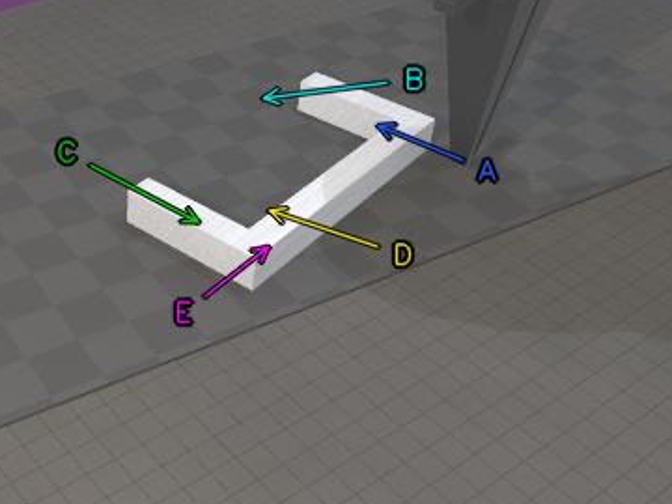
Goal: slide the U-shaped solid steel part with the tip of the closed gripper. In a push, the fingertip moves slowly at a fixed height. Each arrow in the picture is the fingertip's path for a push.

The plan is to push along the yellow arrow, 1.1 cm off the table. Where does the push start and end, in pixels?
From (377, 246) to (270, 210)

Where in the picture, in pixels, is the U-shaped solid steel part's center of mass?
(311, 178)

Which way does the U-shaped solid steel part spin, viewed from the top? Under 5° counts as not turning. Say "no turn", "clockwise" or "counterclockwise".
clockwise
